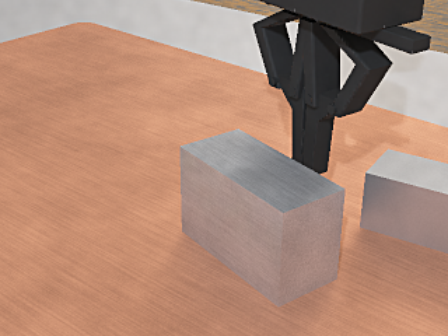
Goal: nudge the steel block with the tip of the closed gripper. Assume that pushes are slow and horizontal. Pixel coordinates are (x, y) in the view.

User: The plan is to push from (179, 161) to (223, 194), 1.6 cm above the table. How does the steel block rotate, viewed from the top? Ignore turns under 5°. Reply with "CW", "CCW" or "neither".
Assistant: neither
